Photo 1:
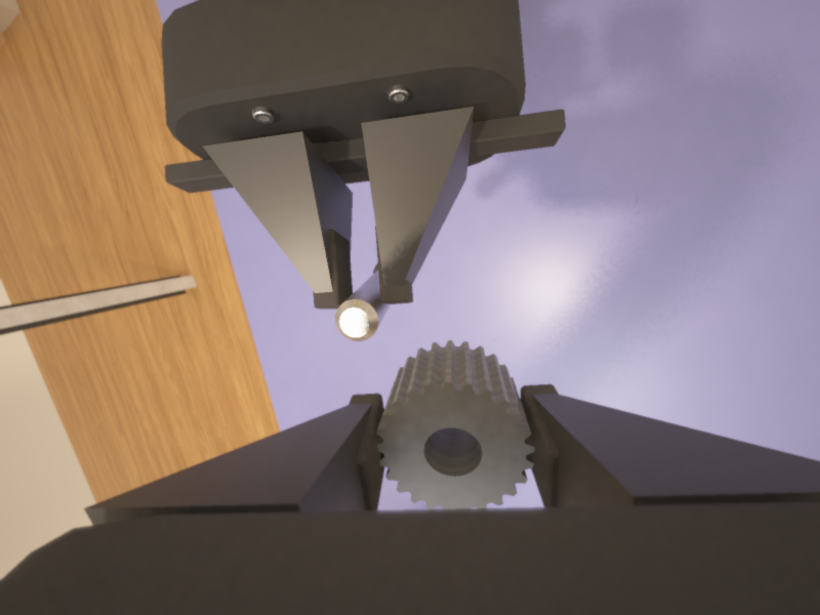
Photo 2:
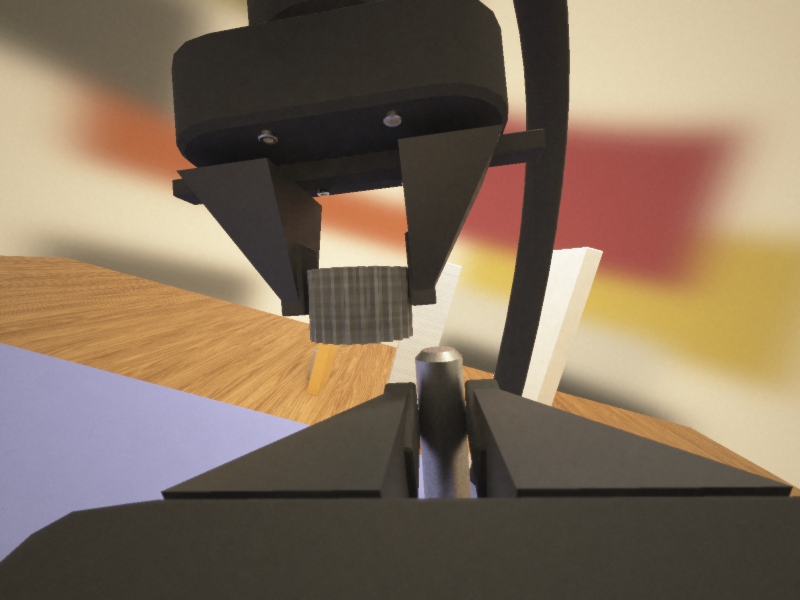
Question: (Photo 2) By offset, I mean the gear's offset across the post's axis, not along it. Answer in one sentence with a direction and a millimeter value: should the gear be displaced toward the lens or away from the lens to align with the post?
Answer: It should be displaced 25.4 mm toward the lens.
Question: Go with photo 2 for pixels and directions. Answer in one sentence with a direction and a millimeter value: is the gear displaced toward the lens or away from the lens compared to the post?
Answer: It is displaced 25.4 mm away from the lens.
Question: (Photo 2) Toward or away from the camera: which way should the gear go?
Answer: Toward the camera
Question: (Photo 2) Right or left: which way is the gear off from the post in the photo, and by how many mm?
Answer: Left, 21.0 mm
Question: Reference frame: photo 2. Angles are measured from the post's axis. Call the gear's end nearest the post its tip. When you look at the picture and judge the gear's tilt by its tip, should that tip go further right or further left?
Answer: The tip should go further right.
